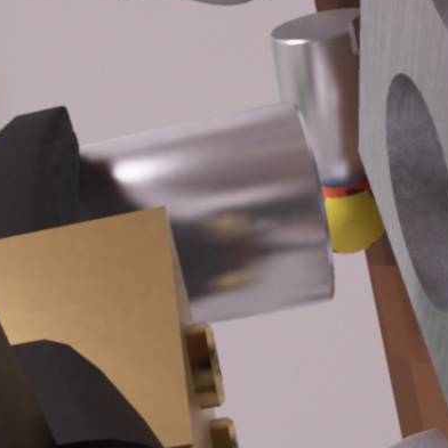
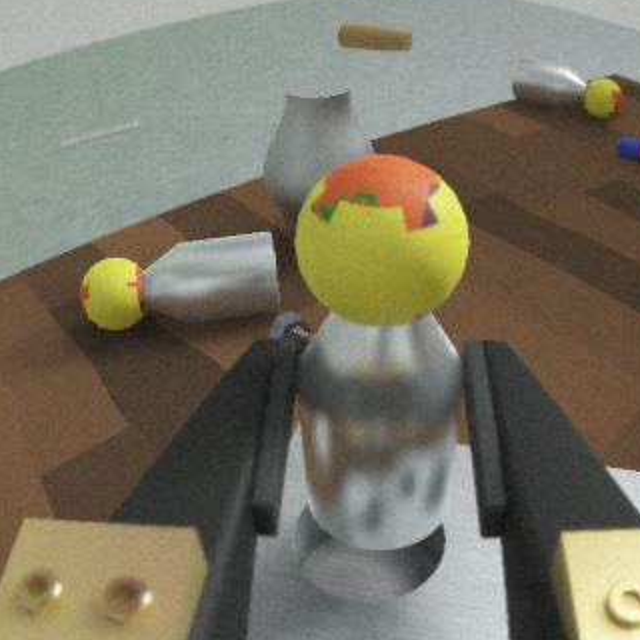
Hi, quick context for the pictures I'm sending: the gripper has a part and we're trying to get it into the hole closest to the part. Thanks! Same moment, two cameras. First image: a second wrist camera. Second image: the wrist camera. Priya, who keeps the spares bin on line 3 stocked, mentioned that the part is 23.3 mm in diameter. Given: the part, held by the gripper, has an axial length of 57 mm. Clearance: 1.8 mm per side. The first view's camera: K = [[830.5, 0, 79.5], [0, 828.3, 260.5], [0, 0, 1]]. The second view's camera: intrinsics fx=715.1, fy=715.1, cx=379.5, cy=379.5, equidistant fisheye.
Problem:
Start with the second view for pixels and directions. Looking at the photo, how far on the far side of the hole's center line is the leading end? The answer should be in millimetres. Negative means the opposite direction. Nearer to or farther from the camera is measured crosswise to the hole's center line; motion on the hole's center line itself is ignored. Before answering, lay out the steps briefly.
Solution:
The second view: leading end at (379, 494), hole at (368, 536)
The first view: leading end at (312, 201), hole at (418, 193)
Let g be the gap along the axis, d the offset away from the second view's camera, and s the offset to the right in the second view
s ≈ 1.7 mm
In the second view it looks 7.0 mm out along the axis: 0.59 g + 0.8 d - 0.01 s = 7.0
In the first view it looks 11.0 mm out along the axis: 0.98 g + 0.17 d - 0.14 s = 11.0
Solving: g = 11.4 mm, d = 0.4 mm
Answer: +0.4

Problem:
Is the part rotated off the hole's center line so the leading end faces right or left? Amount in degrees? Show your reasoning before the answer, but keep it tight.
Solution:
Leading end at (379, 494)
50 mm back along its center line: (382, 218)
If it were straight, that would be at (381, 218)
The difference has a component of 0.5 px right
At about 8.47 px/mm, that's 0.5 / 8.47 = 0.1 mm
Its tail end leans asin(0.1 / 50) = 0° that way
Answer: 0°

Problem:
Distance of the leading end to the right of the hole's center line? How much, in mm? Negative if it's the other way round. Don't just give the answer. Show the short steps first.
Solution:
Leading end at (379, 494), hole at (368, 536)
Gap along the axis ≈ 11.5 mm
Pushed straight in, it lands at (378, 536)
Its miss has a component of 9.7 px right
Scale that way ≈ 5.71 px/mm
Offset = 9.7 / 5.71 = 1.7 mm
Answer: +1.7
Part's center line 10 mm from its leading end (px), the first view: (223, 218)
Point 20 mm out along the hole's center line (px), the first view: (238, 228)
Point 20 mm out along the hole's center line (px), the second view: (368, 460)
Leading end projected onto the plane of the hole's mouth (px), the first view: (418, 180)
